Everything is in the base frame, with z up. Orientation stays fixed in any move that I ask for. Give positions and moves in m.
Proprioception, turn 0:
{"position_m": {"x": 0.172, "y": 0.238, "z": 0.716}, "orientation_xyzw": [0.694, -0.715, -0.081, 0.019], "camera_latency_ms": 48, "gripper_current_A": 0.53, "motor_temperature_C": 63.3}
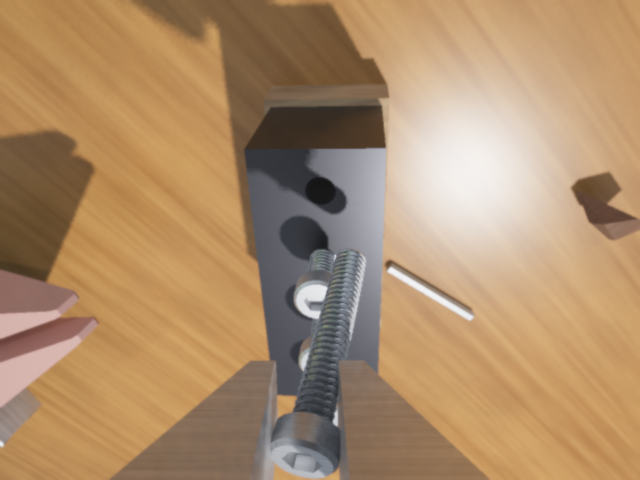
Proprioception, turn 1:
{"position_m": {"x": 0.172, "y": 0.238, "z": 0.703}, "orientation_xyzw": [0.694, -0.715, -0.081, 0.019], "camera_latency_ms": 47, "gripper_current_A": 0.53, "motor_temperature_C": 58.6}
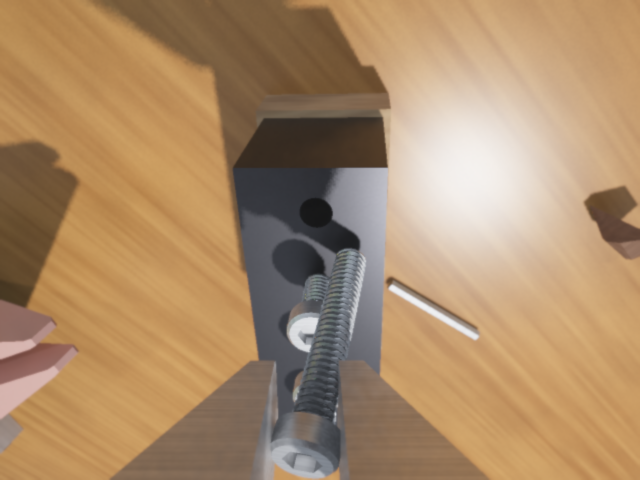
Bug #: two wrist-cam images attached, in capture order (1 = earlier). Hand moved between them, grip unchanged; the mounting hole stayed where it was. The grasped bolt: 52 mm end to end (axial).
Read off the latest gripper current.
0.53 A
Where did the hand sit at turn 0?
{"x": 0.172, "y": 0.238, "z": 0.716}
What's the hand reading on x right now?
0.172
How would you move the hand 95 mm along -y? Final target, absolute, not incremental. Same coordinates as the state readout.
{"x": 0.172, "y": 0.143, "z": 0.703}
